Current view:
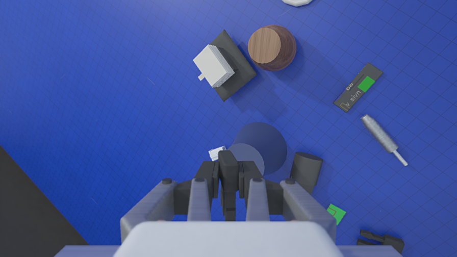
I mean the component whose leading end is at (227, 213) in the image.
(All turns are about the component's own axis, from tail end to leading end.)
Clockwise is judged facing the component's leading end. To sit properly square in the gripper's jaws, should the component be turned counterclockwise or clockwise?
Counterclockwise
